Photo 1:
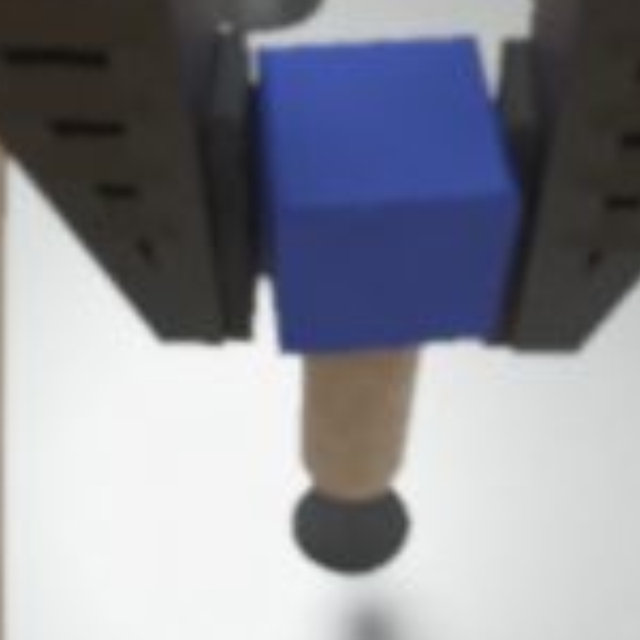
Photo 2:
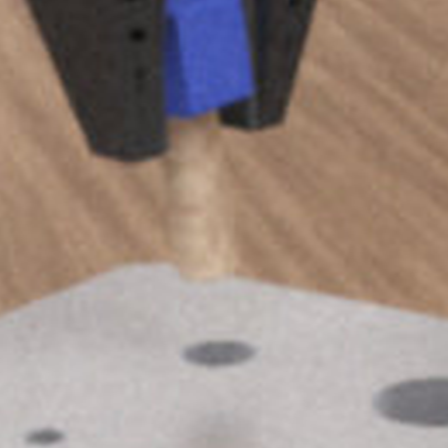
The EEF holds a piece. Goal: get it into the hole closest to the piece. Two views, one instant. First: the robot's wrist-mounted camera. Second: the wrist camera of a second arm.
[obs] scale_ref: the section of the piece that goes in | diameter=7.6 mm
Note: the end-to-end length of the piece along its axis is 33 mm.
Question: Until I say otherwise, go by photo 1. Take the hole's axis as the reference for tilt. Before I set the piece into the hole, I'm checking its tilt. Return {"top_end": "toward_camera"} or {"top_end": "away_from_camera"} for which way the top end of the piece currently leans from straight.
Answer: {"top_end": "toward_camera"}

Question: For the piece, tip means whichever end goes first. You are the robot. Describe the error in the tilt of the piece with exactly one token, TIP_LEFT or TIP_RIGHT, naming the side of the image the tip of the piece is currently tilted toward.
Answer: TIP_LEFT

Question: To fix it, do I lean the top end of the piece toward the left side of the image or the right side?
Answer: Left side

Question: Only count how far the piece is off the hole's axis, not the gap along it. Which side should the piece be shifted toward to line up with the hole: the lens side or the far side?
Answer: the far side
